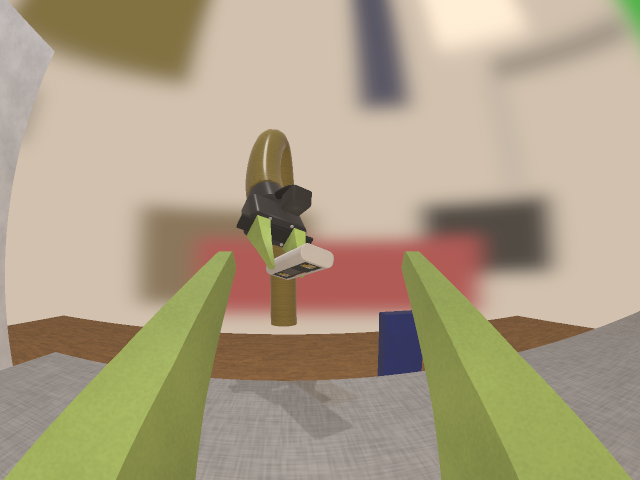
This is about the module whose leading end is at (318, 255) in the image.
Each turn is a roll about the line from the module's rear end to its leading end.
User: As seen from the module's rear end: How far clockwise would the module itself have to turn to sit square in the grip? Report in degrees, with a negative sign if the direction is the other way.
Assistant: 4
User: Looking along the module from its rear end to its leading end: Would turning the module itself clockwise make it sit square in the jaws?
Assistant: Yes
